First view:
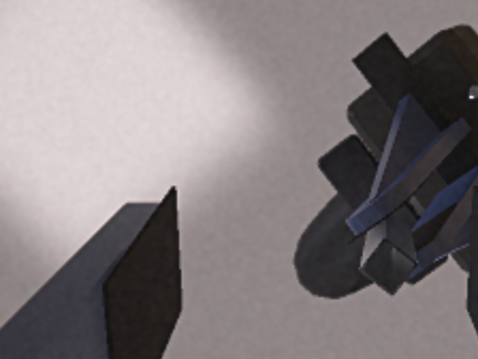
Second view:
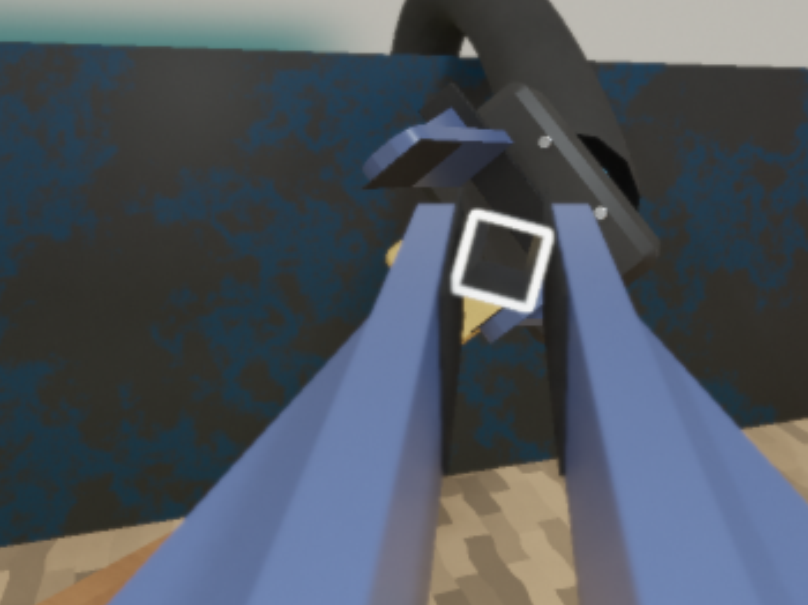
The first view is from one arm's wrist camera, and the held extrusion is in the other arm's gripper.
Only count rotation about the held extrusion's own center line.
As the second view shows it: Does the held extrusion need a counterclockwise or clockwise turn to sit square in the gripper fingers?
Counterclockwise
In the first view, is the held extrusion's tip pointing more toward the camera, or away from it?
Toward
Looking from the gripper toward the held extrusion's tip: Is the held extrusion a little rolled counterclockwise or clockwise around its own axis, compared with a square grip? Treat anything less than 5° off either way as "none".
Clockwise
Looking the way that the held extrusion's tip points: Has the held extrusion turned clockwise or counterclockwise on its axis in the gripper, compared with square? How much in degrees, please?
15° clockwise
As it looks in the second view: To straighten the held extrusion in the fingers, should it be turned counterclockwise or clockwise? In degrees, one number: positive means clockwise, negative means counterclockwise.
-15
